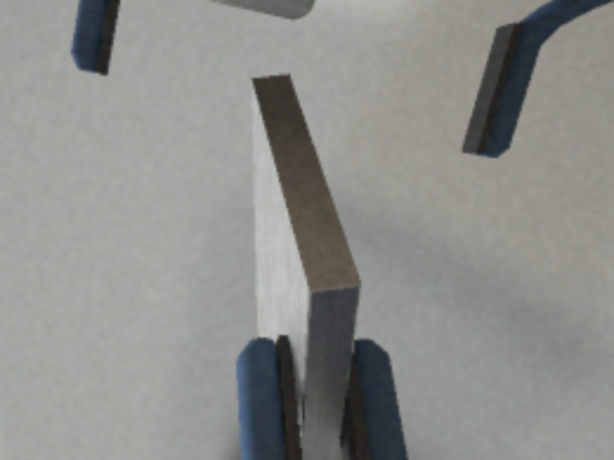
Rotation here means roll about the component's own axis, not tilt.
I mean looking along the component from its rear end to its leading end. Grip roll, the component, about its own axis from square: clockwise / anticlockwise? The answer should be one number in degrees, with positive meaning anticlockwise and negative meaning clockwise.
7.4
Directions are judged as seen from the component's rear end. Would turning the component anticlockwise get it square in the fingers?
No
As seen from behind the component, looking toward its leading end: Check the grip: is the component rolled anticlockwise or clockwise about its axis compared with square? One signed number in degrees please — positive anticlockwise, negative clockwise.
7.4
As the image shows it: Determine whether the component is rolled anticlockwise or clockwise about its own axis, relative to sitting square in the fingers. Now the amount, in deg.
Anticlockwise, 7.4 deg
